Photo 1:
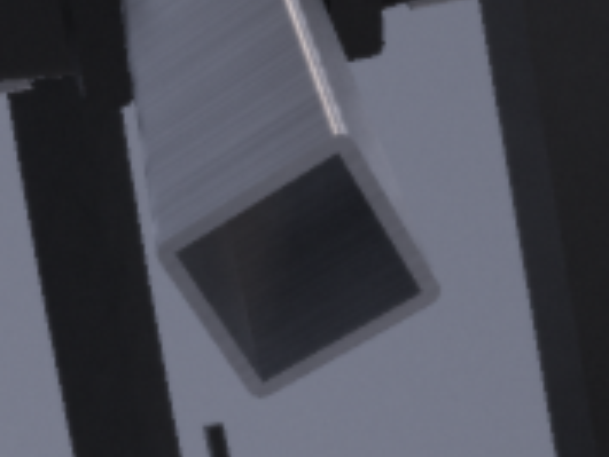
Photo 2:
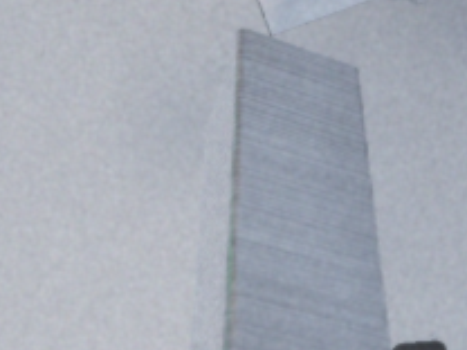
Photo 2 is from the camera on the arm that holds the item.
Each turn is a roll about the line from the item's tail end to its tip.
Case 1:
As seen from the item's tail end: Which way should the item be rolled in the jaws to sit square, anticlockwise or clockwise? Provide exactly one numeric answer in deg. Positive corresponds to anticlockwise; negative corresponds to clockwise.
23.8
